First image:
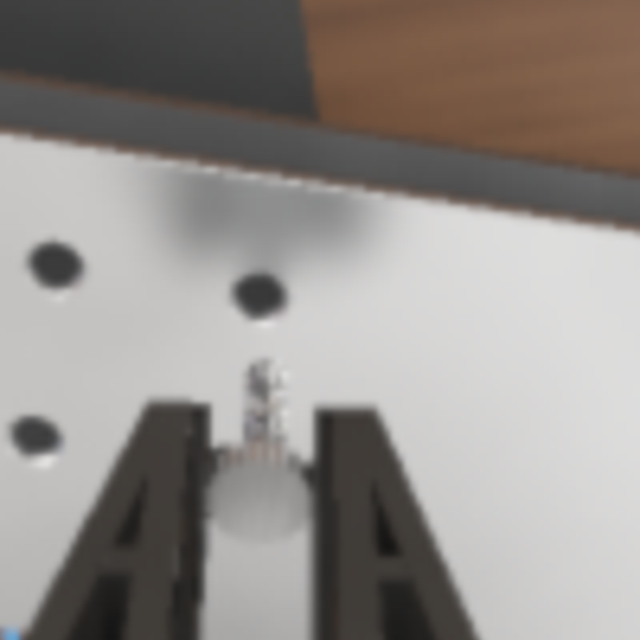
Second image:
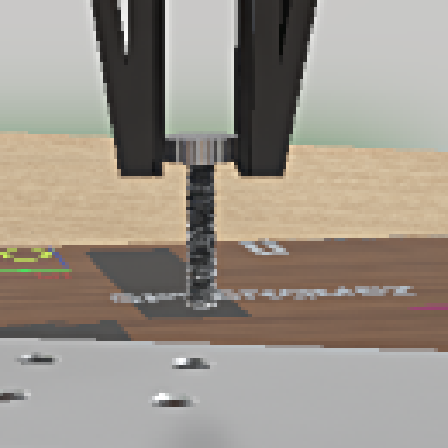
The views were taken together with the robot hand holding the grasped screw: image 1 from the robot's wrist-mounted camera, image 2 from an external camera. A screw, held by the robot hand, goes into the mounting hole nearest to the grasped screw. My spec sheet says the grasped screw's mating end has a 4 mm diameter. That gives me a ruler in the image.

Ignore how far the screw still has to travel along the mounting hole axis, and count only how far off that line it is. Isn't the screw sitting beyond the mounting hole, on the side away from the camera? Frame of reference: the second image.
No
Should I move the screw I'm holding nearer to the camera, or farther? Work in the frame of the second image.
I should move it farther.
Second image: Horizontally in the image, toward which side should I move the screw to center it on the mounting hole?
The left.
